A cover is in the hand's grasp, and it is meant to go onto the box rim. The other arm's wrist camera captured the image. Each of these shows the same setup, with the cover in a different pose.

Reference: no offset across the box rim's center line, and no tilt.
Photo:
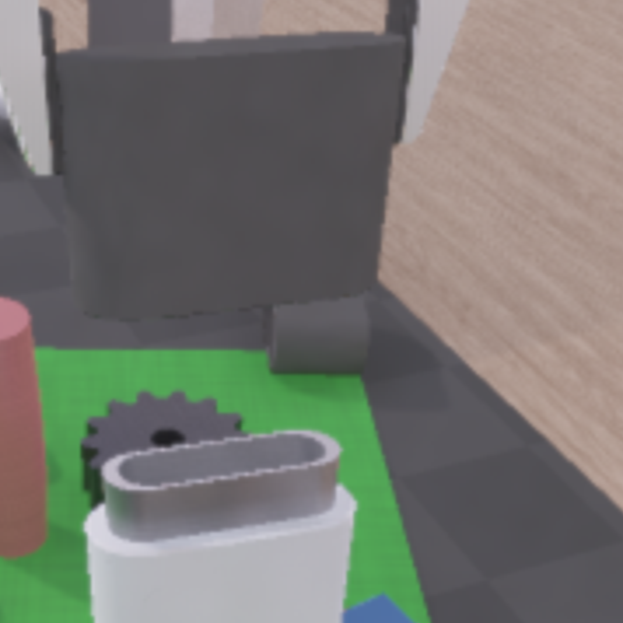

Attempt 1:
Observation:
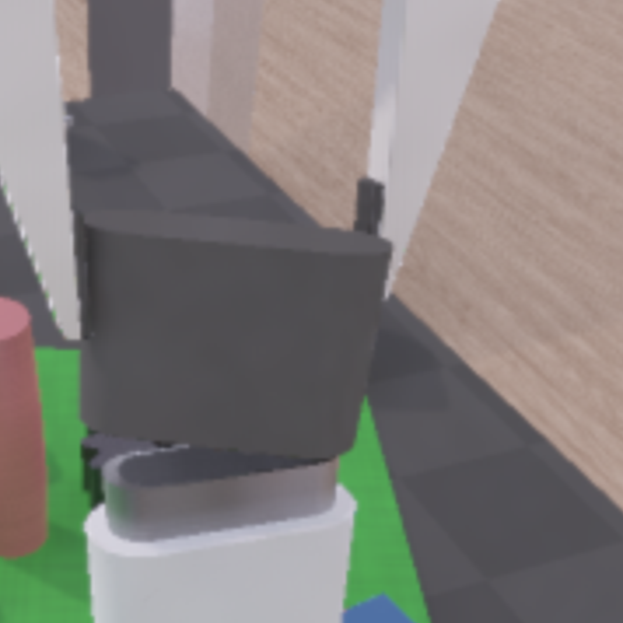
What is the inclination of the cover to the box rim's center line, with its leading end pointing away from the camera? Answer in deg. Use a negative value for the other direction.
-3
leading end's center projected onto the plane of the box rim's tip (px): [215, 450]

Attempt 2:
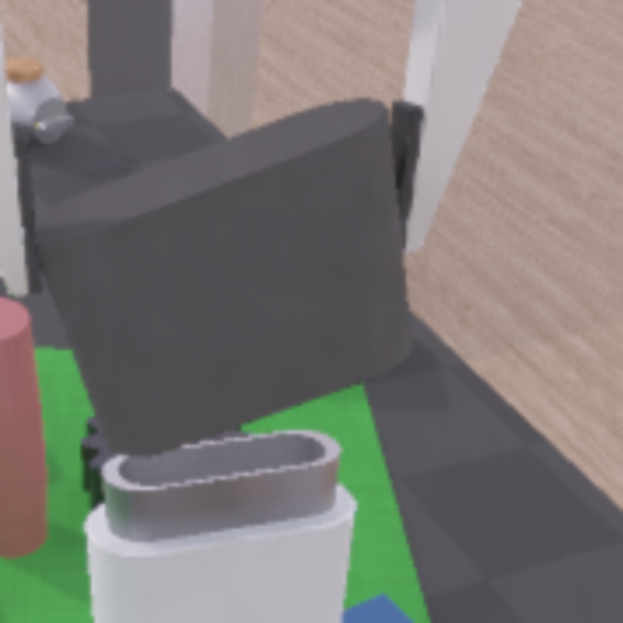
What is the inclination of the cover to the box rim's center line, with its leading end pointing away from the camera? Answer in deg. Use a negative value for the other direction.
+4
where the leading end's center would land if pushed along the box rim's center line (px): [249, 494]

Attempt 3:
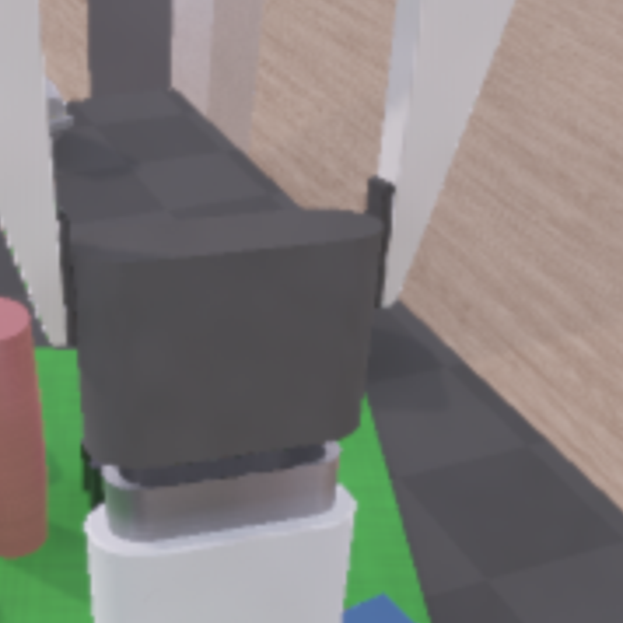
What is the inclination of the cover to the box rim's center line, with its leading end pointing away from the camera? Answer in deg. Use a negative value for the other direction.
0
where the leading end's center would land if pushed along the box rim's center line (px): [222, 458]

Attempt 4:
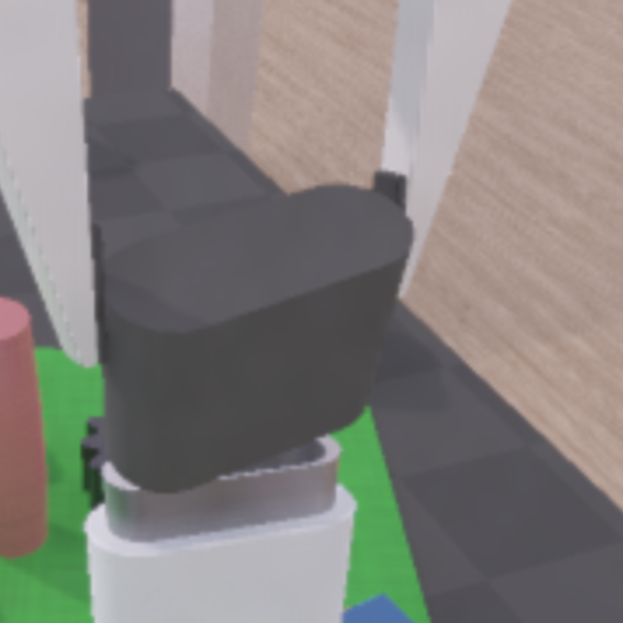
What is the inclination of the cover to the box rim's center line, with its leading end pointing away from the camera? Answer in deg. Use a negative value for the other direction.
+20
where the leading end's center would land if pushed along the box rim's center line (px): [237, 457]

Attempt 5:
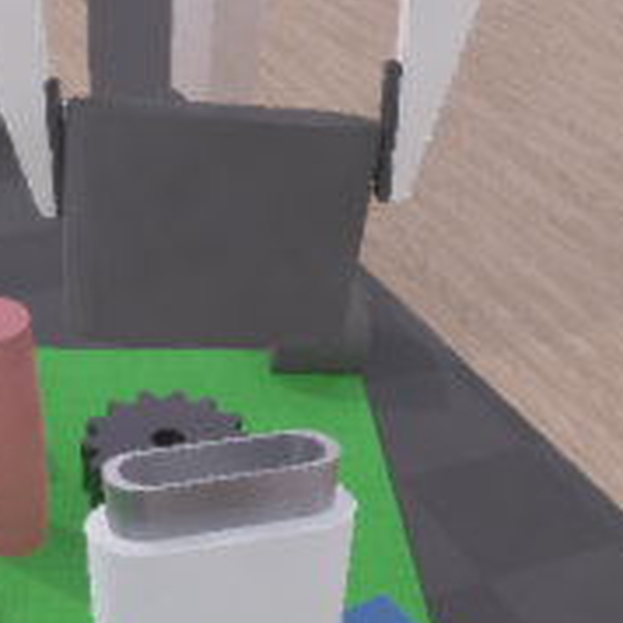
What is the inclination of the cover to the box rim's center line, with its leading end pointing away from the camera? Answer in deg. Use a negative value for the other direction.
-2
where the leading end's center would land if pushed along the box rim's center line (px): [203, 434]

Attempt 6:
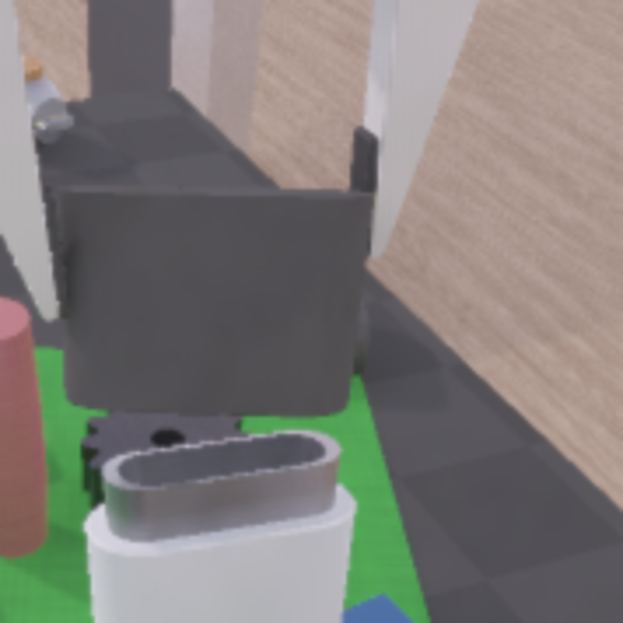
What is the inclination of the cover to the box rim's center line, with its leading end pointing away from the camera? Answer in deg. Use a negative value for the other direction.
-8
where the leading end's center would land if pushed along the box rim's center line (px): [204, 452]

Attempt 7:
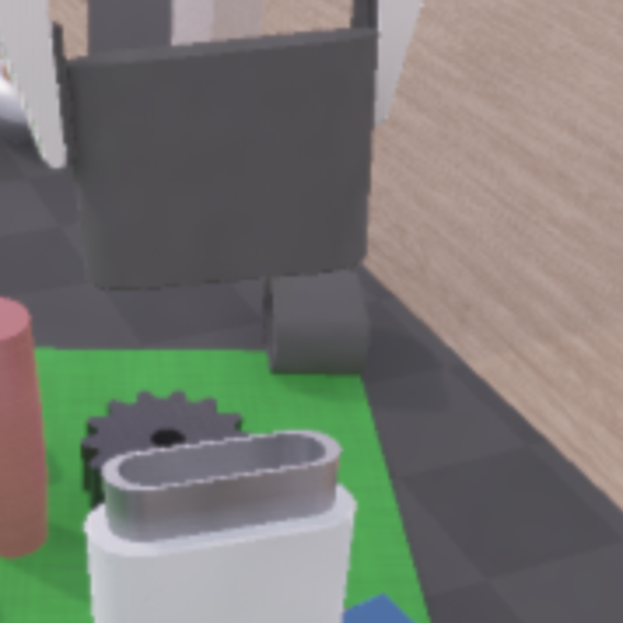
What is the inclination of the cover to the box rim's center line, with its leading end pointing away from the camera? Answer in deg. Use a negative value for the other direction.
0
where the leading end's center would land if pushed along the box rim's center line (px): [221, 412]
